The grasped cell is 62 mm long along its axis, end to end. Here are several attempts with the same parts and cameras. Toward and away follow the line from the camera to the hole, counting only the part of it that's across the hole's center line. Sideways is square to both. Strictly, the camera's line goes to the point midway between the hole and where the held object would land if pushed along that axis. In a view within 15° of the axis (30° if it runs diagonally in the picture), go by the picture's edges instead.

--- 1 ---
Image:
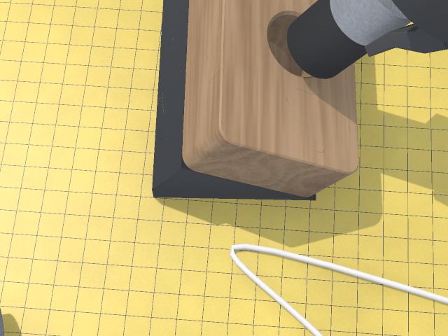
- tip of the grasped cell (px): [315, 47]
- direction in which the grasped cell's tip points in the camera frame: [-0.49, 0.33, 0.81]
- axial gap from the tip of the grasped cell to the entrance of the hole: 8.8 mm

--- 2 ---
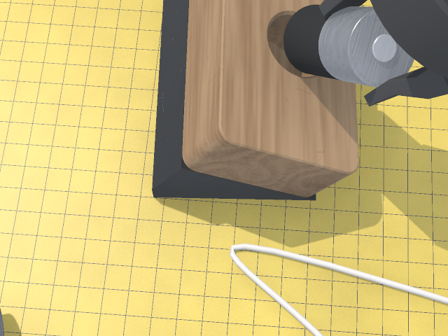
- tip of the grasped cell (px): [314, 39]
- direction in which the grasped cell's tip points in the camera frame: [-0.38, -0.19, 0.91]
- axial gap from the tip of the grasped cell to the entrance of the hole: 10.5 mm

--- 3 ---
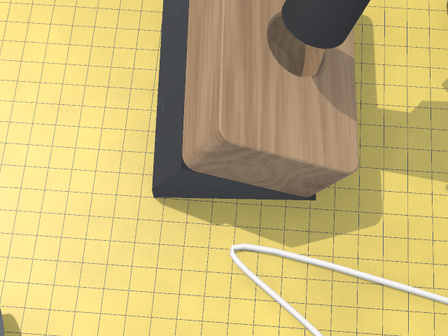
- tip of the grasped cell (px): [314, 21]
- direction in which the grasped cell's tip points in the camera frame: [-0.31, 0.54, 0.78]
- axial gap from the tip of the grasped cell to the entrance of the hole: 22.0 mm
